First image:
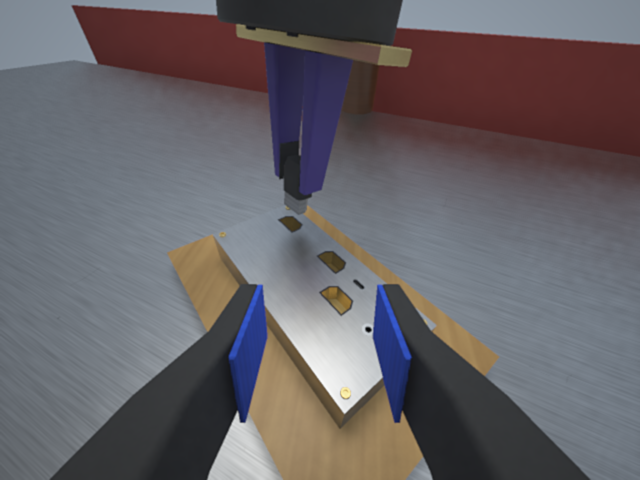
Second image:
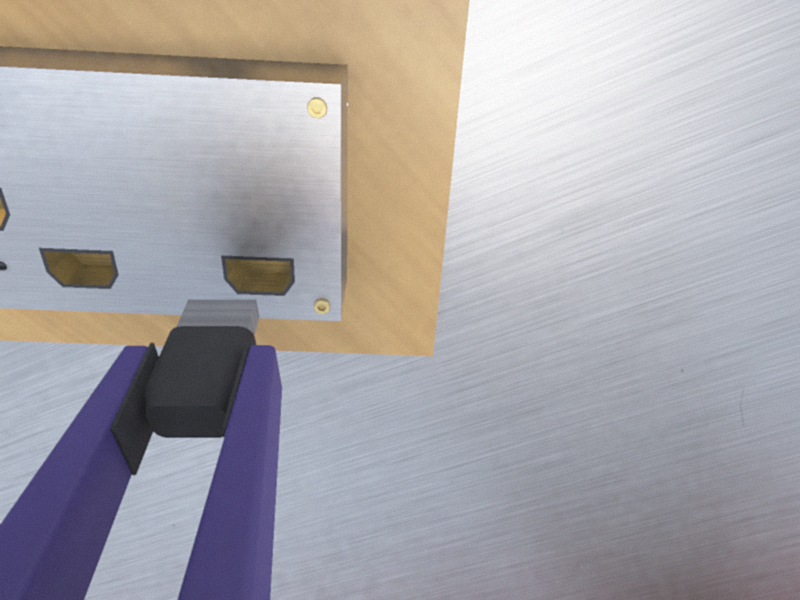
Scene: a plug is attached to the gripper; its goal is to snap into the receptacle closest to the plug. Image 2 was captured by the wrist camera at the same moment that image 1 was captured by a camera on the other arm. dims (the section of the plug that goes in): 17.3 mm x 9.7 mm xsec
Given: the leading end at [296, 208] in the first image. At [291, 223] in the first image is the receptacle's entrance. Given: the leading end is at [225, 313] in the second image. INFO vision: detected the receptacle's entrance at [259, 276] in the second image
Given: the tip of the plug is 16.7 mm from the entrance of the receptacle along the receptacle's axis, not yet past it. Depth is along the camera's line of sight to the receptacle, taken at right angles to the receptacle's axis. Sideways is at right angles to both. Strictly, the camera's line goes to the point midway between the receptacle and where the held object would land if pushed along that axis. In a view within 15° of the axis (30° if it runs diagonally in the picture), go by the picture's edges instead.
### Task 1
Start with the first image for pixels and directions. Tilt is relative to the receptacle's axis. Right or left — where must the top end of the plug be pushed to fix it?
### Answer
It must be pushed to the left.
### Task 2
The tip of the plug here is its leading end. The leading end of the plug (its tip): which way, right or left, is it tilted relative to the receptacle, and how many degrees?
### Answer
Left, 5°
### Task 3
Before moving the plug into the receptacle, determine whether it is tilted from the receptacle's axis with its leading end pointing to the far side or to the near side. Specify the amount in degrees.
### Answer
4° to the near side
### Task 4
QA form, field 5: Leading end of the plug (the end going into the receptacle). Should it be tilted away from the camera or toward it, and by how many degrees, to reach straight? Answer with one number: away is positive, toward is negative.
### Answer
4°
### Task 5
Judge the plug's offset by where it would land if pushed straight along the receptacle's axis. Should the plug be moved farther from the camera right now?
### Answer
Yes
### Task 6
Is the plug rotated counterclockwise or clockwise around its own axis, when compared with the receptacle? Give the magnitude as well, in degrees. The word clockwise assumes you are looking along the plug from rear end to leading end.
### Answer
2° counterclockwise
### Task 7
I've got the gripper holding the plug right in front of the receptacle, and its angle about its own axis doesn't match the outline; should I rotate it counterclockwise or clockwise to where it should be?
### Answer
Rotate it 2° clockwise.
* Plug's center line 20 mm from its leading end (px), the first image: [298, 182]
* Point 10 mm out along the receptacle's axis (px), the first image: [290, 212]
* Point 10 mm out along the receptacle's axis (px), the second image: [251, 294]
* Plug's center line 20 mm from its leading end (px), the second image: [207, 368]
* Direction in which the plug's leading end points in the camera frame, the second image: [-0.01, -0.63, 0.78]
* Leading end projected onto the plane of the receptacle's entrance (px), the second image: [240, 280]
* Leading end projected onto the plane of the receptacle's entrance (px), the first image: [297, 225]
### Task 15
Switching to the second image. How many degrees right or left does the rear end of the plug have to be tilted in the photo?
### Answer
4° left.
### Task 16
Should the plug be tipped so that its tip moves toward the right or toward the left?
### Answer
Its tip should move toward the right.
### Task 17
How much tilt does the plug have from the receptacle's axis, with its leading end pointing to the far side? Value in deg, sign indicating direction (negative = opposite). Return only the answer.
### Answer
-6
